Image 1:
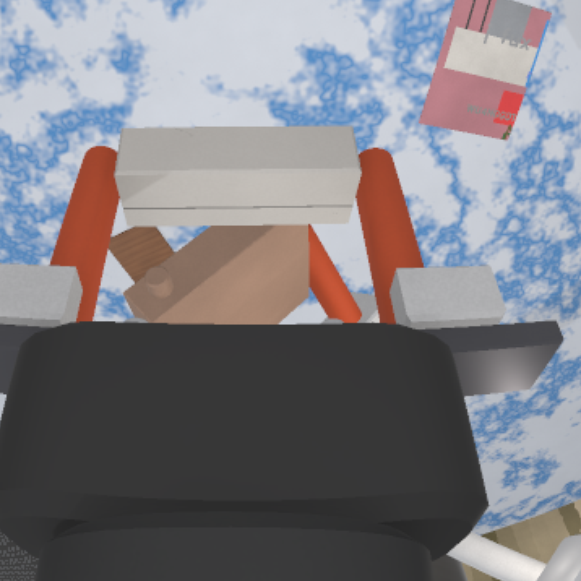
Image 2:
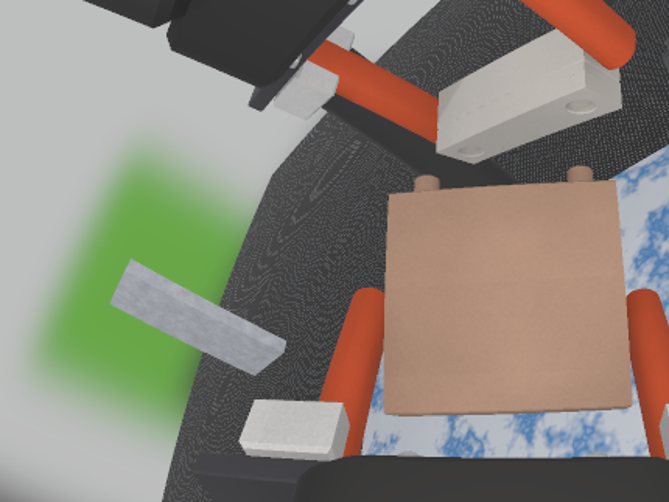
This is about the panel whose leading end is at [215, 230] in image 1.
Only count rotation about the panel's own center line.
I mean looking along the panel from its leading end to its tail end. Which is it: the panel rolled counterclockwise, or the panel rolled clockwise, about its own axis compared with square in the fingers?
Clockwise

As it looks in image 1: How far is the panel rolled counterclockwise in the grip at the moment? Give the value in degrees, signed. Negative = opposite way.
-5

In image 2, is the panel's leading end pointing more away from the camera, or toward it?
Away
